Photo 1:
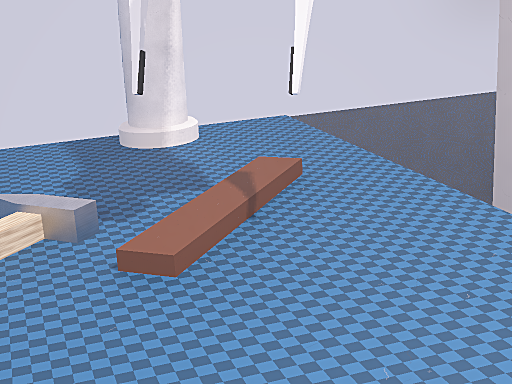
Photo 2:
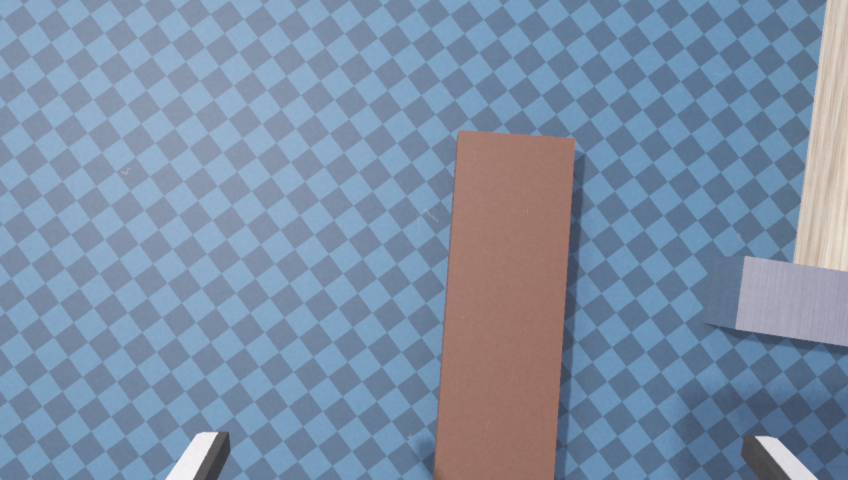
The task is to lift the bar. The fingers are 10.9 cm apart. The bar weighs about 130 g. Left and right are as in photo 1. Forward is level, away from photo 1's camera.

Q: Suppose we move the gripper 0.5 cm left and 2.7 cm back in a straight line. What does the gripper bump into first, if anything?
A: Nothing
